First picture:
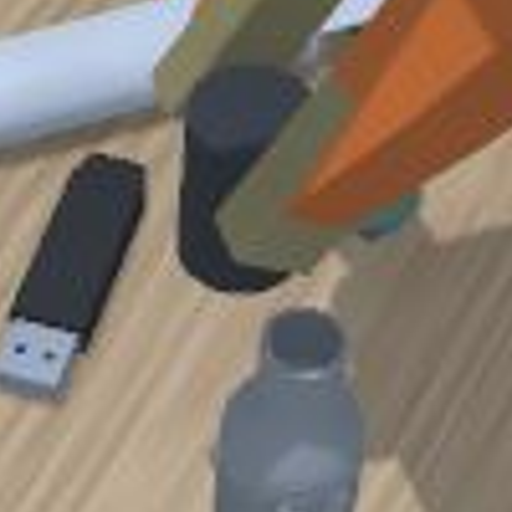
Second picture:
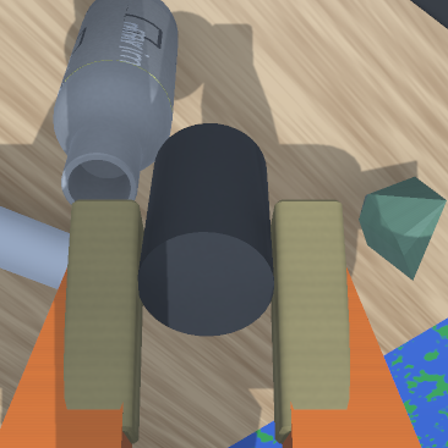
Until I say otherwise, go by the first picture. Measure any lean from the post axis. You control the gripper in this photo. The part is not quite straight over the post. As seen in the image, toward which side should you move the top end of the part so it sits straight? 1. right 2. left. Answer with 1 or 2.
2

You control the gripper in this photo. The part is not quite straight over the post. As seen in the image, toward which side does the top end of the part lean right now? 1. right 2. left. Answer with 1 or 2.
1

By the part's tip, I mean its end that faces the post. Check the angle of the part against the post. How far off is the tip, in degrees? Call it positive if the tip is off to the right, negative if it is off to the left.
-2°

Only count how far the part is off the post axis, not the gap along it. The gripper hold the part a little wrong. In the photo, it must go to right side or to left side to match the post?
Right side

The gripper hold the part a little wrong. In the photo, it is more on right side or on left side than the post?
Left side

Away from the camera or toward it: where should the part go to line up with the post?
Toward it

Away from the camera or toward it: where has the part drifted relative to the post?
Away from it

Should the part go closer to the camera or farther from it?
Closer
